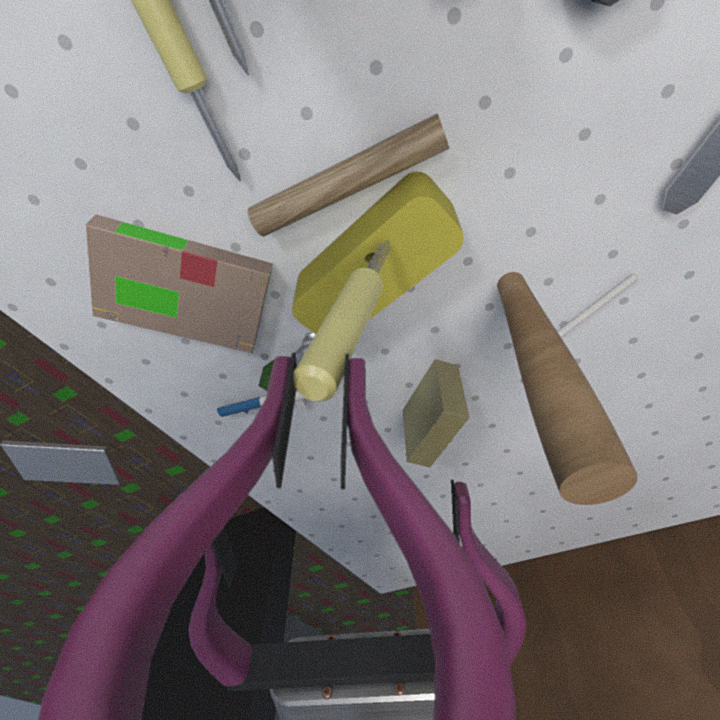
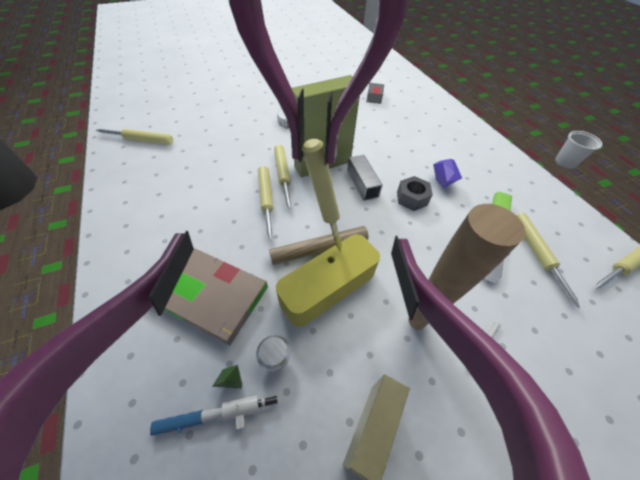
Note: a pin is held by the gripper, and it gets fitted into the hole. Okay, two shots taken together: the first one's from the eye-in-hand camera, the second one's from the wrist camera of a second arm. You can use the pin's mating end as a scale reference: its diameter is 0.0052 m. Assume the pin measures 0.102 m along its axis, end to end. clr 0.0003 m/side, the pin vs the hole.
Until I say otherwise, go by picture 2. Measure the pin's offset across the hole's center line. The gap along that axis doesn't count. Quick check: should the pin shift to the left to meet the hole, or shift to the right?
It should shift to the left.

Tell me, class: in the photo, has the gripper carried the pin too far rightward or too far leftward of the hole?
It has carried it too far rightward.

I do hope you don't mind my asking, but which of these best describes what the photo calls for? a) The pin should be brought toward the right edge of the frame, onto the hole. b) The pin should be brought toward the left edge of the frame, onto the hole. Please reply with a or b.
b

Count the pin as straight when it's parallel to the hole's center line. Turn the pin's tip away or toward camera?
away

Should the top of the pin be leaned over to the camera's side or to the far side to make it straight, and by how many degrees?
To the camera's side, 4 degrees.

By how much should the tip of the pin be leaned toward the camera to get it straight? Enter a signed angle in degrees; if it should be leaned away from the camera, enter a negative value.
-4°

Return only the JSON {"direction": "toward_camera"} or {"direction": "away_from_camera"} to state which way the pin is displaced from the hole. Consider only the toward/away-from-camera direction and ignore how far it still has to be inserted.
{"direction": "away_from_camera"}

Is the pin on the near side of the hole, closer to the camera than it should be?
No

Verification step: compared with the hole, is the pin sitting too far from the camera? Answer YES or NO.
YES

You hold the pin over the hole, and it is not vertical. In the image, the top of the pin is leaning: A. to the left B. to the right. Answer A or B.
A

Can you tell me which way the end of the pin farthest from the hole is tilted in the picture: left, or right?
Left

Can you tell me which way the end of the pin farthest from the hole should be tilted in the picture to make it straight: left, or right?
Right
